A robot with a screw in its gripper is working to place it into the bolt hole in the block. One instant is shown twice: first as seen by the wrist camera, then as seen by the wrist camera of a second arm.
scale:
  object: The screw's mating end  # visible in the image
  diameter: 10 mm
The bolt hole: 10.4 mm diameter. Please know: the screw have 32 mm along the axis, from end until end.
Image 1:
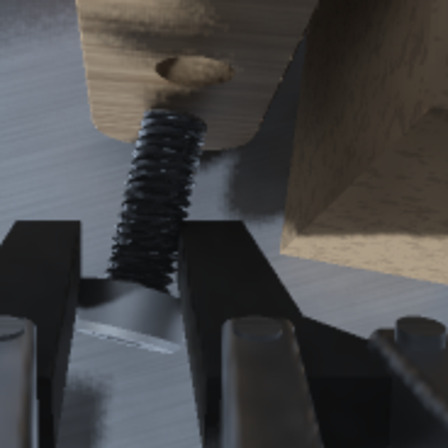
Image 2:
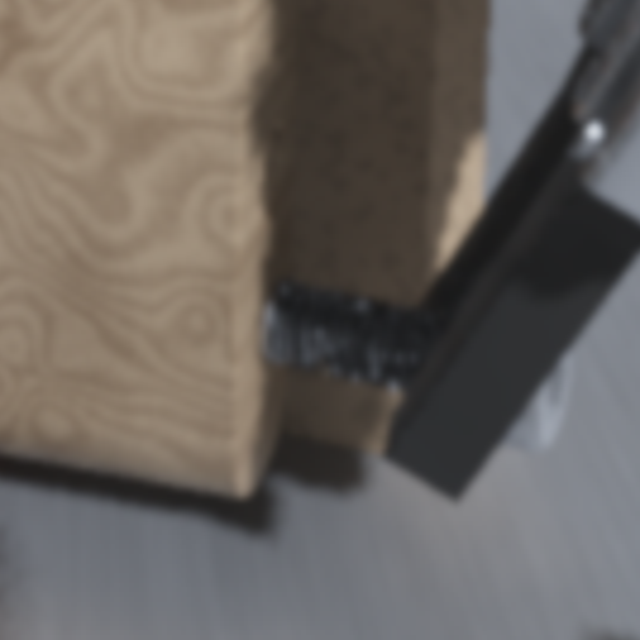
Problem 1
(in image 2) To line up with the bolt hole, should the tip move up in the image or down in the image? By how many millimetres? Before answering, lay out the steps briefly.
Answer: Tip at (275, 318), bolt hole at (272, 174)
Gap along the axis ≈ 1.2 mm
Pushed straight in, it lands at (265, 316)
Its miss has a component of 141.5 px down in the image
Scale that way ≈ 8.86 px/mm
Offset = 141.5 / 8.86 = 16.0 mm
So: Up, 16.0 mm

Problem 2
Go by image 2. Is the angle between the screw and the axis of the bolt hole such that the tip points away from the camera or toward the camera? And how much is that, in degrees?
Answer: Away, 7°

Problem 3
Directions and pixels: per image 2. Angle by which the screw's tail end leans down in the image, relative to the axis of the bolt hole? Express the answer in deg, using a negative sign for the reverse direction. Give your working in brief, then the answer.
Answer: Tip at (275, 318)
30 mm back along its center line: (534, 378)
If it were straight, that would be at (541, 360)
The difference has a component of 18.0 px down in the image
At about 9.35 px/mm, that's 18.0 / 9.35 = 1.9 mm
Its tail end leans asin(1.9 / 30) = 4° that way, so its tip points up in the image
So: +4

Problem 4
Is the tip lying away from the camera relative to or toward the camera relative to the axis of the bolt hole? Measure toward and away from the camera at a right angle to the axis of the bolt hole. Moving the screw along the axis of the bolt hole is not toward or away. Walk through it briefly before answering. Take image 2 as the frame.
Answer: Image 2: tip at (275, 318), bolt hole at (272, 174)
Image 1: tip at (175, 119), bolt hole at (194, 71)
Let g be the gap along the axis, d the offset away from image 2's camera, and s the offset downward in image 2
s ≈ 16.0 mm
In image 2 it looks 2.3 mm out along the axis: 0.98 g + 0.21 d - 0.01 s = 2.3
In image 1 it looks -2.4 mm across the axis (right is positive): 0.88 d - 0.47 s = -2.4
Solving: g = 1.3 mm, d = 5.8 mm
So: Away

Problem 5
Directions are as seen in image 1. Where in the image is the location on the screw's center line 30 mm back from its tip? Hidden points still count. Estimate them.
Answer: (128, 323)

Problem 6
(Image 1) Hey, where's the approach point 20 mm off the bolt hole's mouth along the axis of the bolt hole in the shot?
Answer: (184, 224)

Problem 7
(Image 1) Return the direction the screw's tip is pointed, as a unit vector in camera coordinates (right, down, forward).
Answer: [0.23, -0.92, 0.32]

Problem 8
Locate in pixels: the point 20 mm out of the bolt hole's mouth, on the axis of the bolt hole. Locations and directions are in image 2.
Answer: (448, 198)

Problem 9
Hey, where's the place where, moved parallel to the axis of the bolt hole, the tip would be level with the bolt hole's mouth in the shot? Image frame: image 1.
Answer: (176, 111)

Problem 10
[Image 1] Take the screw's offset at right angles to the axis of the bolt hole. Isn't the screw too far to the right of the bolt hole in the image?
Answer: No

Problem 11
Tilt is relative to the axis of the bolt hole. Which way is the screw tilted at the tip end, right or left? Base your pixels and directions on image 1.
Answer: Right

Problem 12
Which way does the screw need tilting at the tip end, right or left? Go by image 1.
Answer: Left
